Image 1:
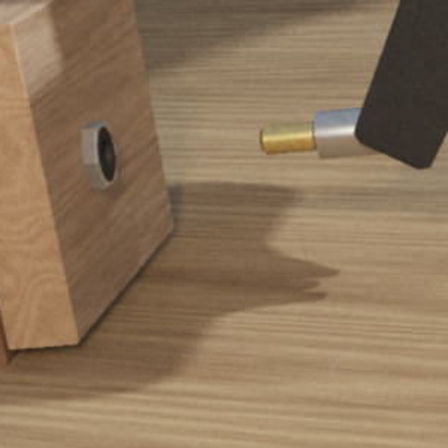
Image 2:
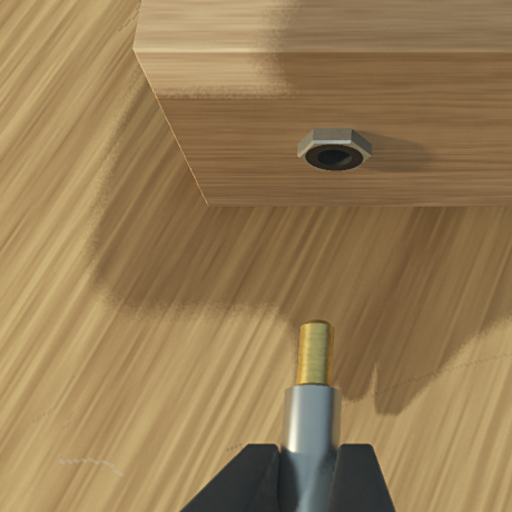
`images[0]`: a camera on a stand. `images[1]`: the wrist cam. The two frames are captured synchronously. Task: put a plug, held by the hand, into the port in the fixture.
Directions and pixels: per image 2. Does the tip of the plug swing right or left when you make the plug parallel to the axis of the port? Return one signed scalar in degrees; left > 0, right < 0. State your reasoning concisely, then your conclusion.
Tip at (317, 323)
20 mm back along its center line: (309, 452)
If it were straight, that would be at (310, 452)
The difference has a component of 1.2 px left
At about 6.62 px/mm, that's 1.2 / 6.62 = 0.2 mm
Its back end leans asin(0.2 / 20) = 1° that way, so its tip points right
Final answer: 1

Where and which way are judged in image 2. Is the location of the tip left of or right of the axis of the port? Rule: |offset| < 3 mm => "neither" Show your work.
Tip at (317, 323), port at (334, 157)
Gap along the axis ≈ 30.4 mm
Pushed straight in, it lands at (326, 157)
Its miss has a component of 7.6 px left
Scale that way ≈ 5.57 px/mm
Offset = 7.6 / 5.57 = 1.4 mm
Final answer: neither

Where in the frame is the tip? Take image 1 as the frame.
(262, 140)

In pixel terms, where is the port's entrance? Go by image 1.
(106, 154)

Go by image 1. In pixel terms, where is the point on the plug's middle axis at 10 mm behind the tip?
(314, 136)

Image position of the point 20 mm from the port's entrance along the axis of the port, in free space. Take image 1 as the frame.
(209, 145)

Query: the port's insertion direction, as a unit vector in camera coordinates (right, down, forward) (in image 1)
[-0.99, 0.07, 0.09]

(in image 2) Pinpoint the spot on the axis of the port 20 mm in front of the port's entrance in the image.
(329, 263)

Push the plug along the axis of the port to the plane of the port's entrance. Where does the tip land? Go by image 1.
(104, 154)

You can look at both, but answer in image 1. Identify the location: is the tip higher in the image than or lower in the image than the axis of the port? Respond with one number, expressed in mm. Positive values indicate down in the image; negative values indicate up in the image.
0.1
